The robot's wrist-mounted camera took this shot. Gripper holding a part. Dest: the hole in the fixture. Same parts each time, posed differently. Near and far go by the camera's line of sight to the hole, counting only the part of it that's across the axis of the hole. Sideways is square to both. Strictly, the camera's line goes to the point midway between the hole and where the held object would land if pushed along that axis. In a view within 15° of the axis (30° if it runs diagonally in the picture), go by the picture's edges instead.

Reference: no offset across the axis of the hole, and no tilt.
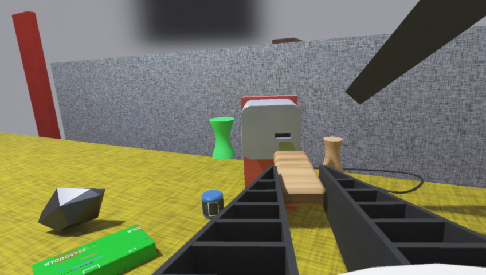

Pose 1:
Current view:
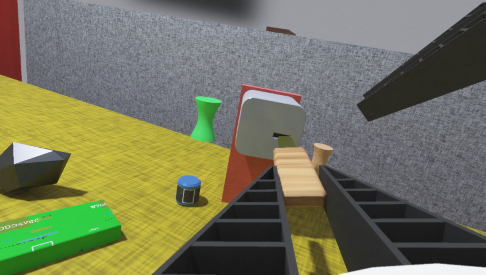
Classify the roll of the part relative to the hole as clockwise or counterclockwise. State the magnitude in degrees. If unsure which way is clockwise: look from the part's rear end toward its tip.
13 degrees counterclockwise
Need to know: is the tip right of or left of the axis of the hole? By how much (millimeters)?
2.0 mm right
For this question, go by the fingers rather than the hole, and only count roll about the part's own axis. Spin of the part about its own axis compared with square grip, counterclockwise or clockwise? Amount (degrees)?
0 degrees
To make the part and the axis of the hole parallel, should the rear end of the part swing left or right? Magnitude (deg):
2 degrees right
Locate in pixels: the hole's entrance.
(281, 136)
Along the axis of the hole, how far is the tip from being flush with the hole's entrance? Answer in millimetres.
Can't tell exactly at this size: probably 0 to 24 mm. A closer look would settle it.

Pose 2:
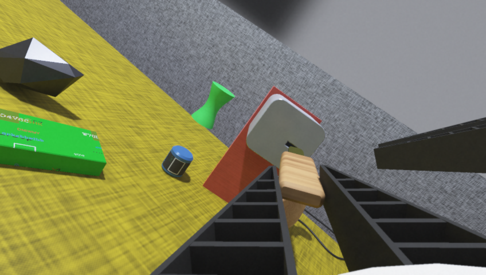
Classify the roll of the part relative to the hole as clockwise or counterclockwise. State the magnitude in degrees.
22 degrees counterclockwise
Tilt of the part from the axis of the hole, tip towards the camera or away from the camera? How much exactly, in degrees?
5 degrees away
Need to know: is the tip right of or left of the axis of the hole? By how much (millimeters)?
1.8 mm right
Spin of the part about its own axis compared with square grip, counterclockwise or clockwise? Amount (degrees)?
15 degrees clockwise
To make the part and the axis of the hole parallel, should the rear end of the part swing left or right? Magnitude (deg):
4 degrees right
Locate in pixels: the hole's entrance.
(293, 147)
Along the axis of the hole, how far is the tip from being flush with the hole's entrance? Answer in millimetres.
Can't tell exactly at this size: probably 0 to 23 mm. A closer look would settle it.

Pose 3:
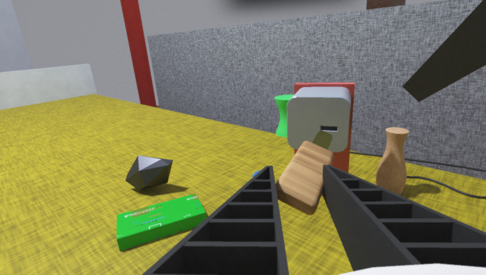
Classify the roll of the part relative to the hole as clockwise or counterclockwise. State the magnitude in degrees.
21 degrees clockwise
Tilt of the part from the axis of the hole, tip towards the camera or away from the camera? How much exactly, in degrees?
1 degree towards
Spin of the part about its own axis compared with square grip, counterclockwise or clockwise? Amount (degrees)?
20 degrees clockwise
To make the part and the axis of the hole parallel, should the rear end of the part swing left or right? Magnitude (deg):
4 degrees right
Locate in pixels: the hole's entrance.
(328, 128)
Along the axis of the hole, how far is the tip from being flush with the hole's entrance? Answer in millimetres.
Can't tell exactly at this size: probably 21 to 48 mm. A closer look would settle it.

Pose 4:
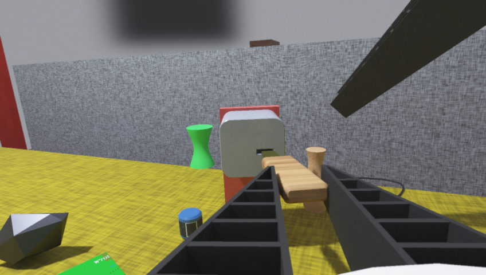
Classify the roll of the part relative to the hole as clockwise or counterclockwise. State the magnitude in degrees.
0 degrees
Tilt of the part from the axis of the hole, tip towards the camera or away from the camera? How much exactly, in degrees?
3 degrees away
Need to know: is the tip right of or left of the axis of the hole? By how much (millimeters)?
1.4 mm right
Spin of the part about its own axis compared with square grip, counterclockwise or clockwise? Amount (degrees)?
1 degree counterclockwise
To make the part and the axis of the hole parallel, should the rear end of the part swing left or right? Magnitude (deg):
6 degrees left
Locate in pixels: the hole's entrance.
(265, 151)
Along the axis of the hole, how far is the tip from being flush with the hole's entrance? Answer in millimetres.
Can't tell exactly at this size: probably 0 to 20 mm. A closer look would settle it.
